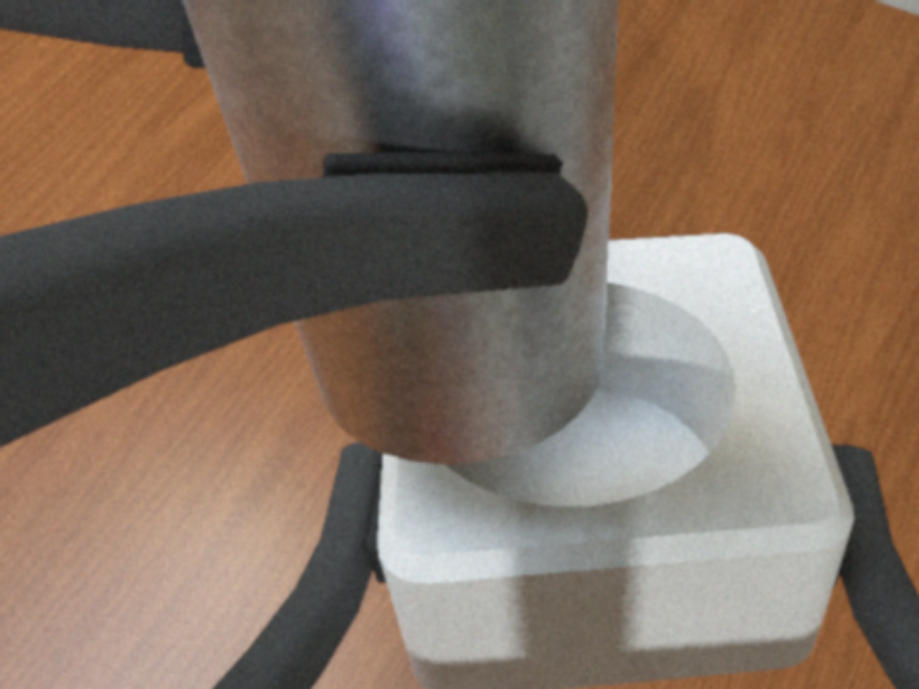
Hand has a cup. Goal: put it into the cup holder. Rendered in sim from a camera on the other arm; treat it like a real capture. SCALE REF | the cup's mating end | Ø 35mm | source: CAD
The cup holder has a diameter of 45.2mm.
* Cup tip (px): (462,358)
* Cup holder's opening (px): (573,380)
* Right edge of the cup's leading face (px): (602,348)
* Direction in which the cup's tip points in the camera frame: [-0.01, 0.66, 0.75]
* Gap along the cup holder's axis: 12.2 mm
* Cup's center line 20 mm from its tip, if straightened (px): (442,221)
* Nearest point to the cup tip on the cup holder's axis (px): (571,312)
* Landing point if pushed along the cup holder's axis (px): (472,426)
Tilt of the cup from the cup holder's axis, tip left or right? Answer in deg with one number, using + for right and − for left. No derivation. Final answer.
0
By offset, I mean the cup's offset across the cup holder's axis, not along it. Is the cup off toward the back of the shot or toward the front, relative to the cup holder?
Toward the front
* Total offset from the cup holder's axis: 16.0 mm
